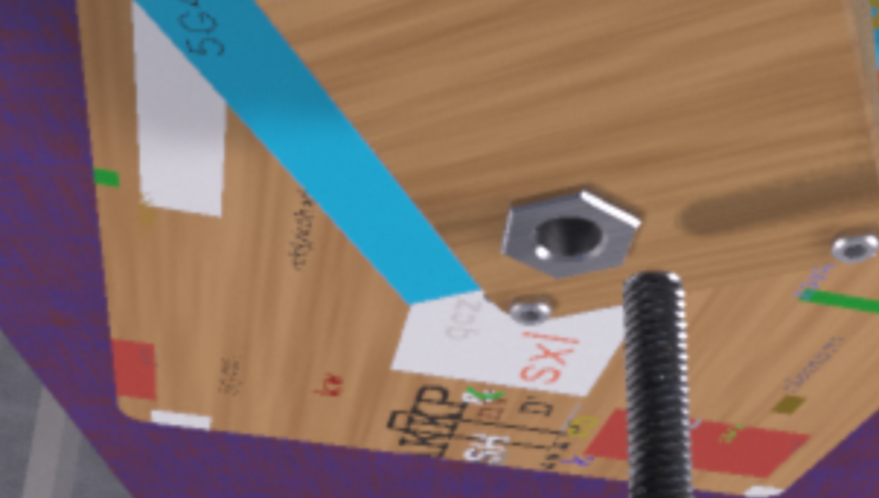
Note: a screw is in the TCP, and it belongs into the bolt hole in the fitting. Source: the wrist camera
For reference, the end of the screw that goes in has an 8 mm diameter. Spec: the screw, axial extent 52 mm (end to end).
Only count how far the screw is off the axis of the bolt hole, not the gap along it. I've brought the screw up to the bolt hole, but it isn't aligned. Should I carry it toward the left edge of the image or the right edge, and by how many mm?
The left edge, 10.7 mm

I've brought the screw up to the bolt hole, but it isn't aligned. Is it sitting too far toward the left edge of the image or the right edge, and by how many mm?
The right edge, 10.7 mm

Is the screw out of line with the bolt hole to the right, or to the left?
right
